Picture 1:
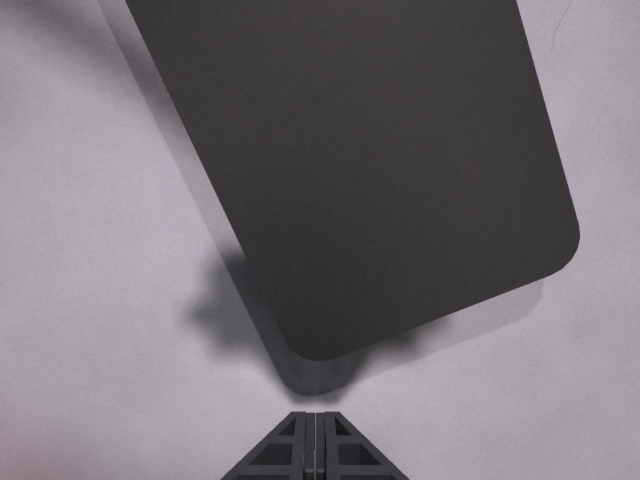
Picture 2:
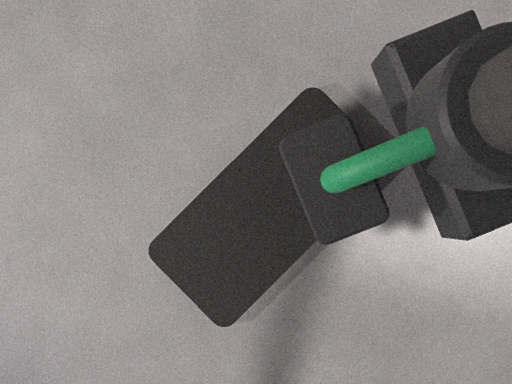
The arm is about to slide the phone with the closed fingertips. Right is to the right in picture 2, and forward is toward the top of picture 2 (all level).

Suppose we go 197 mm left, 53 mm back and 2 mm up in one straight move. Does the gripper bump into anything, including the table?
Yes.
